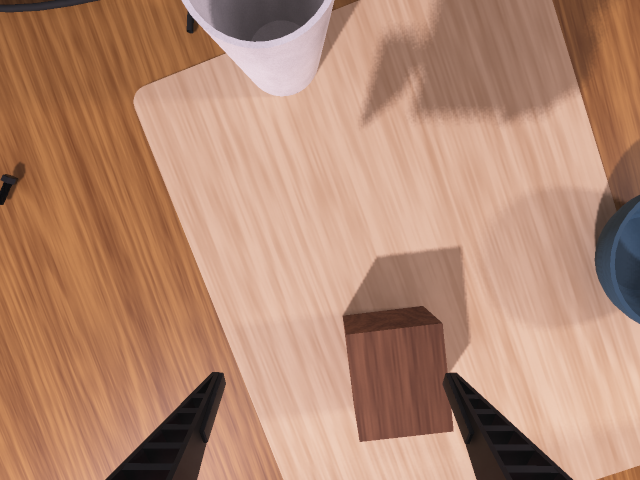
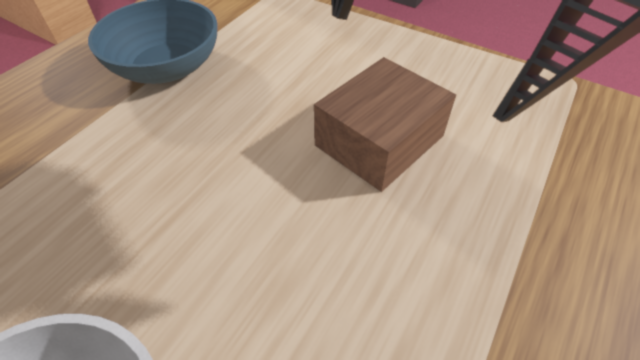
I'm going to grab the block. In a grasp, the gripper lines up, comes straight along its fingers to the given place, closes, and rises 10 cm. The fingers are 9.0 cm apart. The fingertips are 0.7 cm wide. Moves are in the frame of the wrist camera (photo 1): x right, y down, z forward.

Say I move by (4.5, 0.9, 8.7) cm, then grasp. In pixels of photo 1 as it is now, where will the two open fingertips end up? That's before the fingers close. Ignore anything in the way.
(328, 333) and (458, 333)

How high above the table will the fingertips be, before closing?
2.6 cm

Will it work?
Yes.

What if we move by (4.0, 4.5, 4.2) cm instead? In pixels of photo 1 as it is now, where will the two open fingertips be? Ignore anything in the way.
(321, 425) and (485, 426)

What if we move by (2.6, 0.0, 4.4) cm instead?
(296, 342) and (458, 342)

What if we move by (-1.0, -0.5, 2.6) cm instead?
(220, 345) and (401, 345)

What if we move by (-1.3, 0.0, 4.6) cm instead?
(226, 341) and (386, 341)

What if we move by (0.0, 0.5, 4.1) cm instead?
(248, 353) and (412, 353)

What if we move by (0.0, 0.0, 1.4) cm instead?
(234, 363) and (430, 363)

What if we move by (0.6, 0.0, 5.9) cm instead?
(265, 333) and (413, 333)
